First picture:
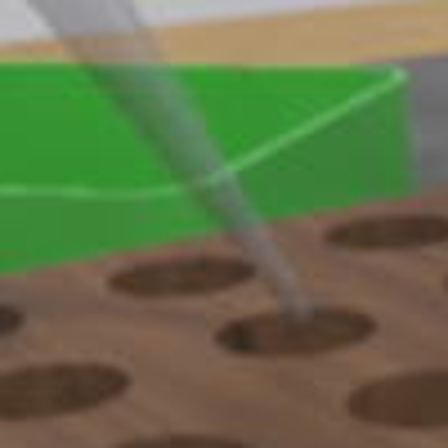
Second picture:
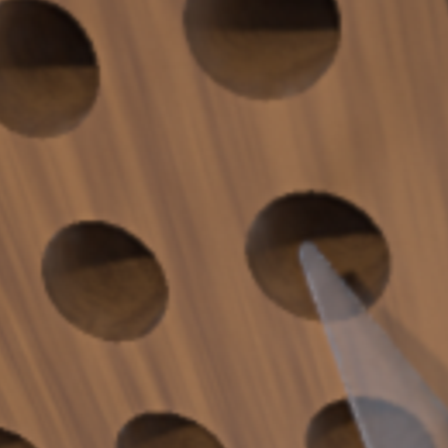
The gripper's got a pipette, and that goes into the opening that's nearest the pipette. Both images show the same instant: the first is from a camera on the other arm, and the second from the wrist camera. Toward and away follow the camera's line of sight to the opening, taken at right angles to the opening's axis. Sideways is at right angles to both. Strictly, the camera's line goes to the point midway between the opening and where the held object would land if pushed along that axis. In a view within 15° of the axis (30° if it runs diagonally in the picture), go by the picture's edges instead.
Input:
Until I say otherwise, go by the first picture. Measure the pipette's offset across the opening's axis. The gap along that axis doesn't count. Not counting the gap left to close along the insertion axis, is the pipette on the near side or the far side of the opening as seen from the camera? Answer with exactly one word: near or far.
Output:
near
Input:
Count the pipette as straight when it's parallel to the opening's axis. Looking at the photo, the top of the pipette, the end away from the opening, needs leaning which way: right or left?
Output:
right
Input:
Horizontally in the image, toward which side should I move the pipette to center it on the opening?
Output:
The left.
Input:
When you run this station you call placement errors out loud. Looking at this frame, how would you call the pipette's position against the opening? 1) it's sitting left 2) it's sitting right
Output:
2
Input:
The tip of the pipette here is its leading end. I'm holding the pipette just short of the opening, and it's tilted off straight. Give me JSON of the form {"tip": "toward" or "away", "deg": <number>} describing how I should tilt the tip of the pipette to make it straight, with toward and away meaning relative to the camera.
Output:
{"tip": "toward", "deg": 13}
